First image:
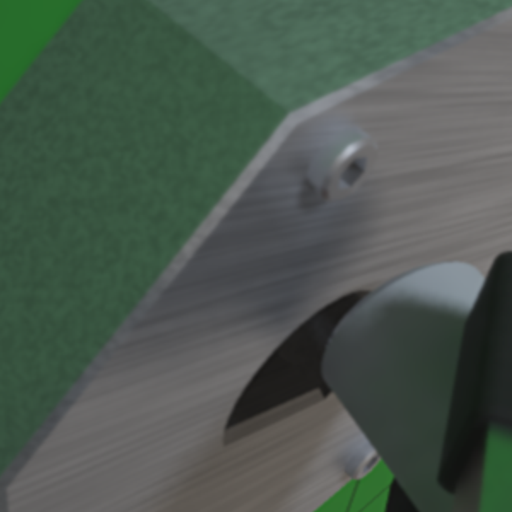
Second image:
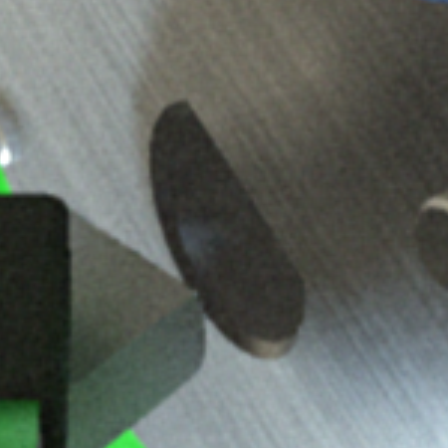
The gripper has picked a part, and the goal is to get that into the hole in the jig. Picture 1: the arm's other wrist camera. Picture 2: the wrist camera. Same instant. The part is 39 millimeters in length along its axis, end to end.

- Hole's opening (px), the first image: (305, 373)
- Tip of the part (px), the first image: (399, 320)
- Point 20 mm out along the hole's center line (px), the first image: (467, 507)
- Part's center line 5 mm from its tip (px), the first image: (429, 359)
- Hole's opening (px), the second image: (221, 233)
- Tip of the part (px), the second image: (130, 285)
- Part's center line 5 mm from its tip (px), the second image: (86, 318)
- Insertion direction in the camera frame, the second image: [0.86, -0.38, 0.35]
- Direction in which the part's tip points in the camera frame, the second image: [0.69, -0.52, 0.50]
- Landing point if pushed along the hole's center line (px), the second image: (176, 266)
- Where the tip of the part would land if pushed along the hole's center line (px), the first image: (364, 291)
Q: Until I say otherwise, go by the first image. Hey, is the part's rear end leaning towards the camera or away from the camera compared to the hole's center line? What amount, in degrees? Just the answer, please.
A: Towards, 9°
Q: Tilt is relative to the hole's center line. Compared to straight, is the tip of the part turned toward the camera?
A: No
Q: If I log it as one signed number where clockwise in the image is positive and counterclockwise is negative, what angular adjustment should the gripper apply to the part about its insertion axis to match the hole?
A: 19°
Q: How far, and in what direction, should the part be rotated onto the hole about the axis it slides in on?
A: 19 degrees clockwise
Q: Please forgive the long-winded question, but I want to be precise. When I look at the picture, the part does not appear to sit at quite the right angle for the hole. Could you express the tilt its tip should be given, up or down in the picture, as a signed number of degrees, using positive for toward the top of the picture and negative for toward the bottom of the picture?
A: -13°
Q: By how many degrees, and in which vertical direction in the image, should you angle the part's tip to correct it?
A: 13° down
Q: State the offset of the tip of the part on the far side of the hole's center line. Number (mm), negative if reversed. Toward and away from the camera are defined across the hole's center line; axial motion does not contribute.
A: -2.9
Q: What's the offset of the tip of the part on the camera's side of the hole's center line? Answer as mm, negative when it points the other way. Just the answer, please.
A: +2.9
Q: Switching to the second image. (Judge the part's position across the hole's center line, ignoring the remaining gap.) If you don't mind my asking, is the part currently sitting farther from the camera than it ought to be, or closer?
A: farther
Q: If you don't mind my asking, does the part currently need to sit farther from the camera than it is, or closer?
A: closer
